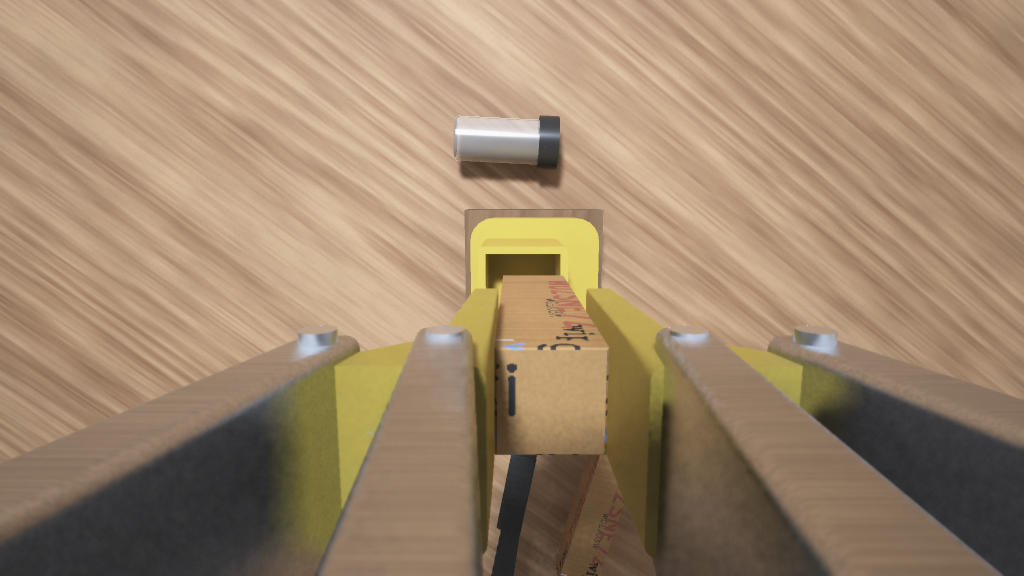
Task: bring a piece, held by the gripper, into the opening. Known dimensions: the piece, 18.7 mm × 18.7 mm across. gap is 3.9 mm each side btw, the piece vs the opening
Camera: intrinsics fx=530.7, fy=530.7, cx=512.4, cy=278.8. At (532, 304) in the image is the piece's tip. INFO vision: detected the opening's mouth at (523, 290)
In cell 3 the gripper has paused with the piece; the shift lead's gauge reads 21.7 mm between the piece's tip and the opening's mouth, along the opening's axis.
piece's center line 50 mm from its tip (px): (541, 349)
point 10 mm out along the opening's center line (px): (523, 296)
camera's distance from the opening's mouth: 18.9 cm
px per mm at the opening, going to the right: 2.8
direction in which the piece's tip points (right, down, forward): [0.00, -0.15, 0.99]
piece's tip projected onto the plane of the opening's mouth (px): (530, 292)
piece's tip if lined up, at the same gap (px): (524, 302)
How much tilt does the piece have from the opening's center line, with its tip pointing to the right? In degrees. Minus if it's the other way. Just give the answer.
0
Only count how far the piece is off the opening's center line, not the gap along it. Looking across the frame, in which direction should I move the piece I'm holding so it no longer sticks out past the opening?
To the left.
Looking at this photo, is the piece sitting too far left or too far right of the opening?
It's sitting too far right.
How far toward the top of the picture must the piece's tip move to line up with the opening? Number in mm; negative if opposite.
1
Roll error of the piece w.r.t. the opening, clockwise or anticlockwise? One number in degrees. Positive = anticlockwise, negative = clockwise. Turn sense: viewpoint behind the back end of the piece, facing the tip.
0
